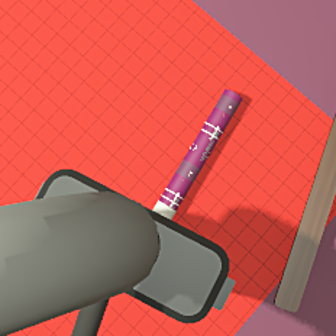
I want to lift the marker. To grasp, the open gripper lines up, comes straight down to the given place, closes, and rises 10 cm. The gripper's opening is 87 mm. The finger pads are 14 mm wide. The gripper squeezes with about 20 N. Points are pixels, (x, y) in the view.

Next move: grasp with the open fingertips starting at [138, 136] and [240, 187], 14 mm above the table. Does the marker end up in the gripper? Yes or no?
No
